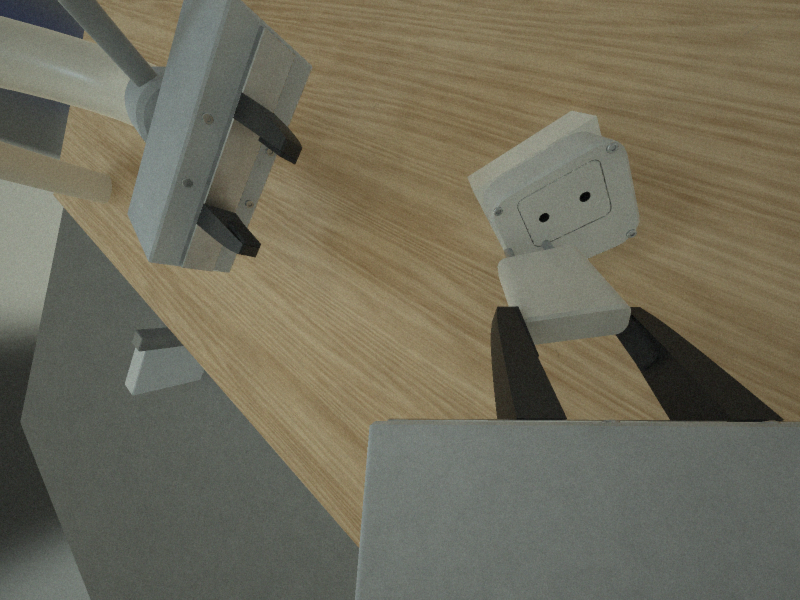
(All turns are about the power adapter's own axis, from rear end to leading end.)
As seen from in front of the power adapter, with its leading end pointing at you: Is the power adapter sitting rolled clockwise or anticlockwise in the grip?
clockwise
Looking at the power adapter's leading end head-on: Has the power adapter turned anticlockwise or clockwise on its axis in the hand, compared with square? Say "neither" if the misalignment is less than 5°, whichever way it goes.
clockwise
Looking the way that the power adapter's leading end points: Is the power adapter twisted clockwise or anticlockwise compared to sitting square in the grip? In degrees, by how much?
17° anticlockwise
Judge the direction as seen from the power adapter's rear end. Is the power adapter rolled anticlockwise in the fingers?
yes
